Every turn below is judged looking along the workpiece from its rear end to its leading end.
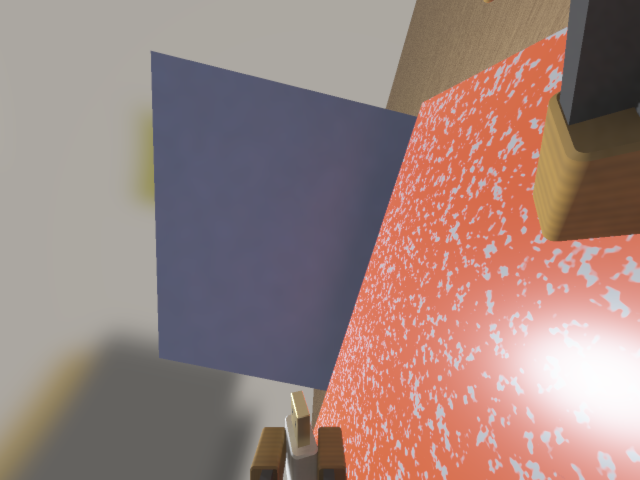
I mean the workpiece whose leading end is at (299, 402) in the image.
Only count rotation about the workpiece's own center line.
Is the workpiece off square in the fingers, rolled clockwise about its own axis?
Yes

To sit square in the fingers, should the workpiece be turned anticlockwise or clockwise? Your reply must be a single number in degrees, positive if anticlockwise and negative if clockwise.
17
